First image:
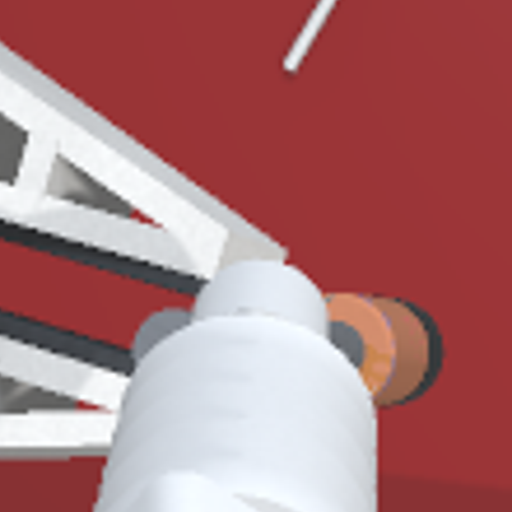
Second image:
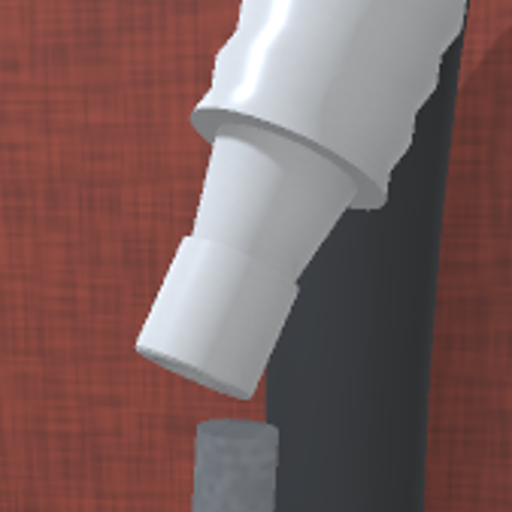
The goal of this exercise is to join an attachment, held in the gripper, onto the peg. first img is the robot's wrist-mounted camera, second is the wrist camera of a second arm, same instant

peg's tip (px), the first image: [171, 350]
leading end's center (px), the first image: [260, 321]
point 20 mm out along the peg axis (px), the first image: [91, 349]
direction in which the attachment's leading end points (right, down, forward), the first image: [0.04, -0.44, 0.90]
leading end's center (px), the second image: [192, 375]
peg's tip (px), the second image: [237, 428]
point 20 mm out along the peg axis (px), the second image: [252, 184]
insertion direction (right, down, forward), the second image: [-0.06, 0.97, 0.25]
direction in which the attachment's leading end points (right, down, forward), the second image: [-0.40, 0.91, -0.06]
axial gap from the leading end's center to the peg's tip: 3 mm
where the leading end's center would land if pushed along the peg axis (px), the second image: [190, 404]
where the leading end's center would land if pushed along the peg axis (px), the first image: [268, 322]

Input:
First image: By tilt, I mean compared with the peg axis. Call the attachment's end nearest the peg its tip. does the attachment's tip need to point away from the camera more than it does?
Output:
no

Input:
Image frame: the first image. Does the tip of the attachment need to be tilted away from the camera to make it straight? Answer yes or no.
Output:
no

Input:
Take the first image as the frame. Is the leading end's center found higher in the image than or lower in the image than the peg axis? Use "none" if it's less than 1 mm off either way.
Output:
higher

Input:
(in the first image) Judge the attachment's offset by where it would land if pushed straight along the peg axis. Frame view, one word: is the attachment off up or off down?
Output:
up

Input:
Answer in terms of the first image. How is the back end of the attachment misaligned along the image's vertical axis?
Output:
Tilted down

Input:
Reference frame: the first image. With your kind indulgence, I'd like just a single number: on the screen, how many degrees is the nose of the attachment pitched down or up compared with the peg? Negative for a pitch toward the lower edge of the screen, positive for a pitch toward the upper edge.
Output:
+23°

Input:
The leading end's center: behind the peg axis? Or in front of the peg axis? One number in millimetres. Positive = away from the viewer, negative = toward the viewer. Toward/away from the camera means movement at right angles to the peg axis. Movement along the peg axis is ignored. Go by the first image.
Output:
-8

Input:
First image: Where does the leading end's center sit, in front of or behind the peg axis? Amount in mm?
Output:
in front, 8 mm
